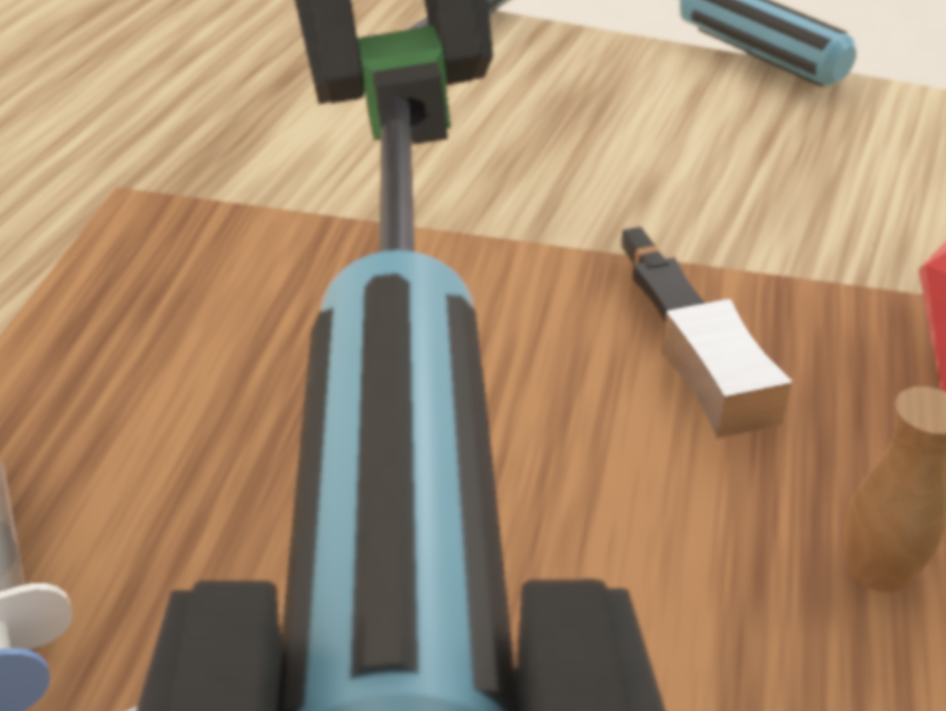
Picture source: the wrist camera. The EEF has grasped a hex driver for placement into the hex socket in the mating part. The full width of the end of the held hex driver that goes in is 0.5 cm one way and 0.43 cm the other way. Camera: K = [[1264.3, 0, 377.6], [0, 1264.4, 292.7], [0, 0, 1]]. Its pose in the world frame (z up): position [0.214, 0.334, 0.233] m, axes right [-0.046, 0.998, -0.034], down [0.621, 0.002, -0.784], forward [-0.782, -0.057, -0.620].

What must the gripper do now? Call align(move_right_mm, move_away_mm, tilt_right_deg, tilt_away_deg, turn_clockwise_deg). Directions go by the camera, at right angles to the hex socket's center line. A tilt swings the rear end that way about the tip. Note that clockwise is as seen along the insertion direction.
align(2.6, 2.9, 6, -1, -7)
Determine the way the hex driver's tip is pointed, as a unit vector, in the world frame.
[-0.99, -0.04, -0.11]
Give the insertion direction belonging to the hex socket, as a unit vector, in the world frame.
[-0.98, -0.14, -0.16]
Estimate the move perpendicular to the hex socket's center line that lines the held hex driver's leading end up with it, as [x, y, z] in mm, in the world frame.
[-0.1, 3.2, -2.2]
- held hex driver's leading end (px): (395, 108)
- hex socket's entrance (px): (413, 113)
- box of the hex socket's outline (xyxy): [398, 98, 427, 127]
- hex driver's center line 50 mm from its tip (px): (397, 259)
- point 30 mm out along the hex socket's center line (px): (435, 185)
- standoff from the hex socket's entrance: 3.1 mm
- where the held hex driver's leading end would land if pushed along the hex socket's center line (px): (394, 102)
